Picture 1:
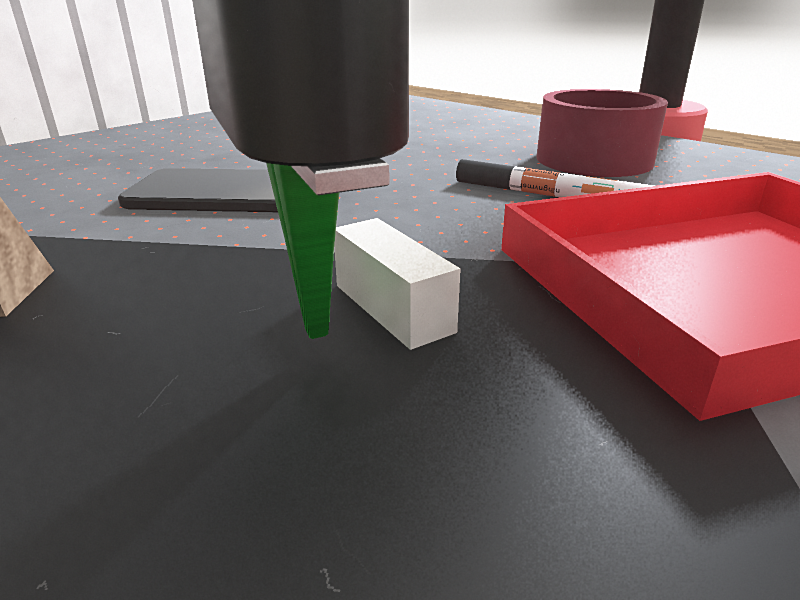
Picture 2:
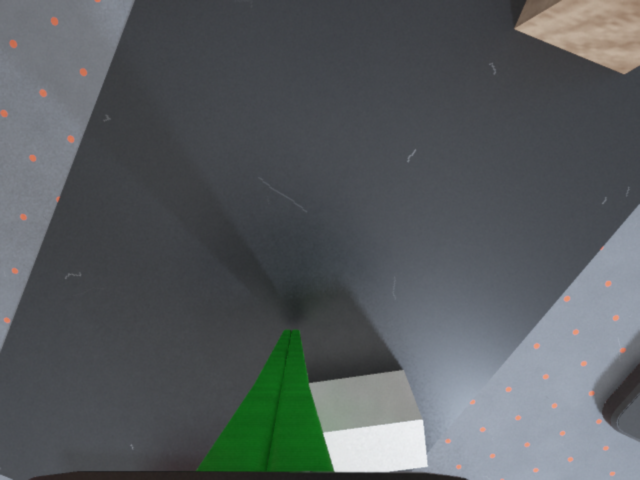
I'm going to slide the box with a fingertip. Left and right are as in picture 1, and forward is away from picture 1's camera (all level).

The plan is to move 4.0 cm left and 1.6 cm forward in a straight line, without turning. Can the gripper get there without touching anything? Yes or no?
Yes
